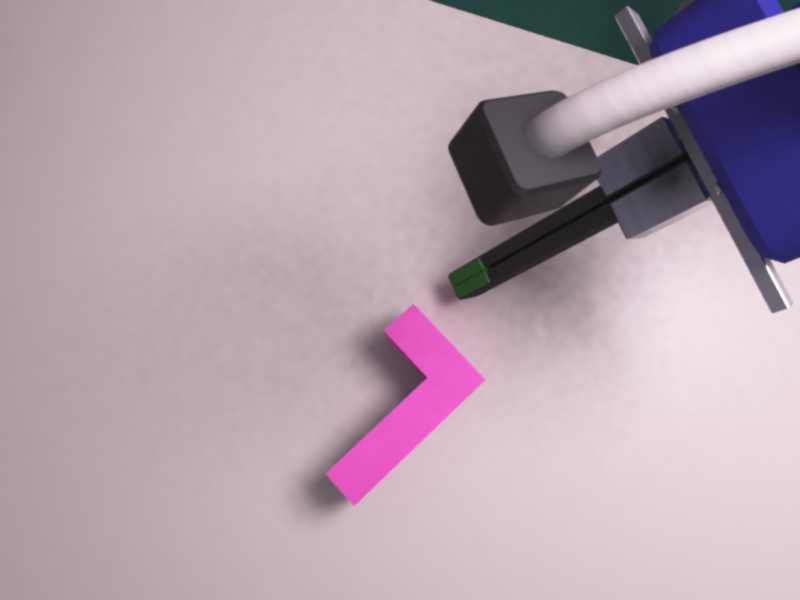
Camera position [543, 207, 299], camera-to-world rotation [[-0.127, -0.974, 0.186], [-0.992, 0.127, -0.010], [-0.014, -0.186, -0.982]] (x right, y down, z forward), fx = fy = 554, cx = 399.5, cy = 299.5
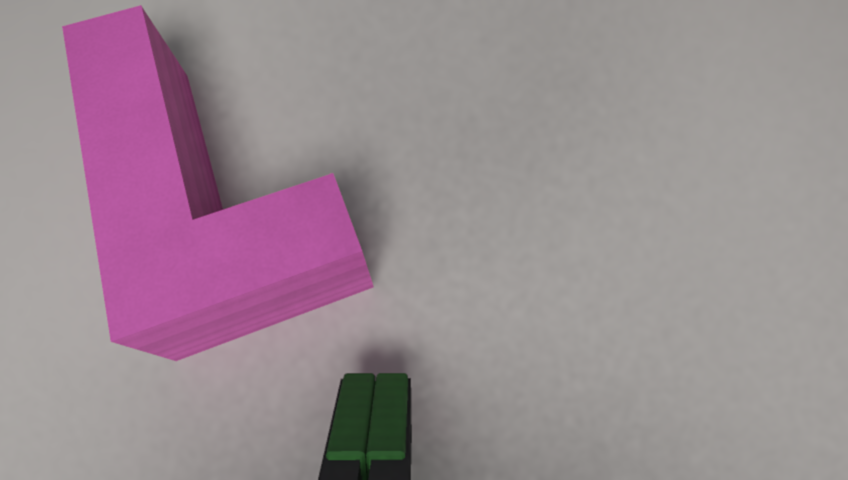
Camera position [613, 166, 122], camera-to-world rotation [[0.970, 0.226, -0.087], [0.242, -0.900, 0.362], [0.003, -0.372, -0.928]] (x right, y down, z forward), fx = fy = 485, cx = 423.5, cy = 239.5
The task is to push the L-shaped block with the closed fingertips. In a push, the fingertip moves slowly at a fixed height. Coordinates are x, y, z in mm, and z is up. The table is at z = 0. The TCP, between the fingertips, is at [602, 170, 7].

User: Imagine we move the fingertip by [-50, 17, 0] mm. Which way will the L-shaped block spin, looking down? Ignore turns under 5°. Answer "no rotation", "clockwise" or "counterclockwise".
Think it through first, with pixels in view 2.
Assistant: The push goes from [377, 407] to [198, 285].
In view 2, it goes mostly left.
The center of mass is at [192, 198]. Projected to the push's height, it's at [203, 209].
The push's line passes below the center of mass.
Pushing left, below the center of mass, turns it clockwise.
Answer: clockwise
